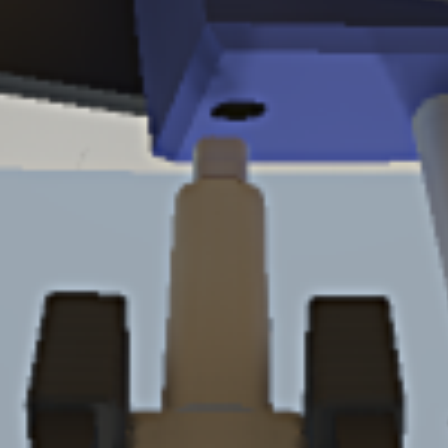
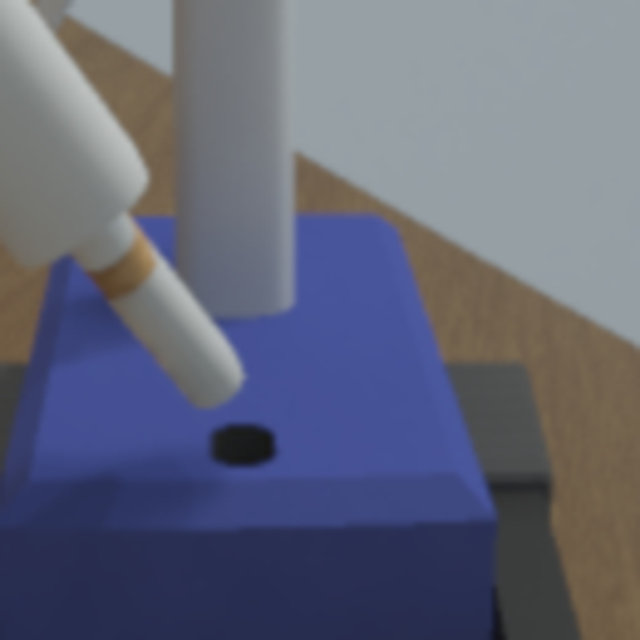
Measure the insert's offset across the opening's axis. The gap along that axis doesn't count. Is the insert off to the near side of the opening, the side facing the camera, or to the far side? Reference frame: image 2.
near
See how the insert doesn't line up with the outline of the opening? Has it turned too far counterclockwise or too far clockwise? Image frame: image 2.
counterclockwise
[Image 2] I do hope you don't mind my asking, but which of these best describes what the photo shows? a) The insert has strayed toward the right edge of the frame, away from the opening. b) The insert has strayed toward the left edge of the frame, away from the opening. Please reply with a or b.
b
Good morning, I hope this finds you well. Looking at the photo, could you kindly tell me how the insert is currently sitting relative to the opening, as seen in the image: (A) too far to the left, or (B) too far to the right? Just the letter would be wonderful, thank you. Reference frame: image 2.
A
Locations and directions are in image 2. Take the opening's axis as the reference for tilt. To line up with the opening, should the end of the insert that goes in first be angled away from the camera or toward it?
toward
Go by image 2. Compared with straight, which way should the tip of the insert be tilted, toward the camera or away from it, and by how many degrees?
Toward the camera, 17°
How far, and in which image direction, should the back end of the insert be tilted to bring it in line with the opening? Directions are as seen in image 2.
31° to the right
